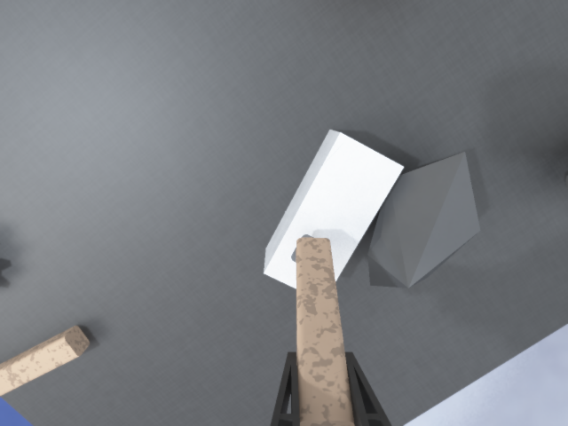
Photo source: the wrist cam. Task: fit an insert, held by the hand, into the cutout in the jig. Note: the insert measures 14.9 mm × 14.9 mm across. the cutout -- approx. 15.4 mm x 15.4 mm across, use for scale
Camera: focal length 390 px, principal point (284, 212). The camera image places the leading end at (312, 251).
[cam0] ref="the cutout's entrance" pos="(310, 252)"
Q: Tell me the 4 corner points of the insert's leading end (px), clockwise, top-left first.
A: (296, 237), (330, 237), (328, 263), (295, 263)
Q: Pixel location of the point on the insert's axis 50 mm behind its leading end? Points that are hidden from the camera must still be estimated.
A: (319, 343)
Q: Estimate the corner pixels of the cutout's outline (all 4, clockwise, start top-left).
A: (304, 232), (332, 246), (316, 272), (289, 259)
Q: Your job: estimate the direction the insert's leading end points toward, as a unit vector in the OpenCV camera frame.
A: [0.02, -0.55, 0.84]
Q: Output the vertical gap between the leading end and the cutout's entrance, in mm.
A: 14.0 mm
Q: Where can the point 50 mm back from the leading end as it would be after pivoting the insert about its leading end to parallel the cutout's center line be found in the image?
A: (326, 303)
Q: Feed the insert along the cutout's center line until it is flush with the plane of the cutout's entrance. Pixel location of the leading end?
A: (310, 241)
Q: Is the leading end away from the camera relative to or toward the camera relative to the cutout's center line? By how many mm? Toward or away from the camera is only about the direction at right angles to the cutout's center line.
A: toward, 5.9 mm
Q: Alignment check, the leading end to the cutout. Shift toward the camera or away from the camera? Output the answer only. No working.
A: away
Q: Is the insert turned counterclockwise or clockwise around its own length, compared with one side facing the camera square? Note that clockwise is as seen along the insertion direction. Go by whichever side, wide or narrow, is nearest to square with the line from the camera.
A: clockwise
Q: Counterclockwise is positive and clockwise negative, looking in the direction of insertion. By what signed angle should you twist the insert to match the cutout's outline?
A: -27.5°
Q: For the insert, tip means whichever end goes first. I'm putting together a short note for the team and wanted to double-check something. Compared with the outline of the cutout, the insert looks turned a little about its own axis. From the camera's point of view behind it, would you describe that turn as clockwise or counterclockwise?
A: Counterclockwise
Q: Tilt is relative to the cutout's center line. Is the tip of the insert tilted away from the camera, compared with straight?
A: No
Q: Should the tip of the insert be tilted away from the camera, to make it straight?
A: Yes
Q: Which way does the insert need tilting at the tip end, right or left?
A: Left
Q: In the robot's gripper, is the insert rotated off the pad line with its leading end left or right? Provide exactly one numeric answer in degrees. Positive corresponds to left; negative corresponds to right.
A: -1.1
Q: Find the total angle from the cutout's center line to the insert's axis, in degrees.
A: 19.1 deg
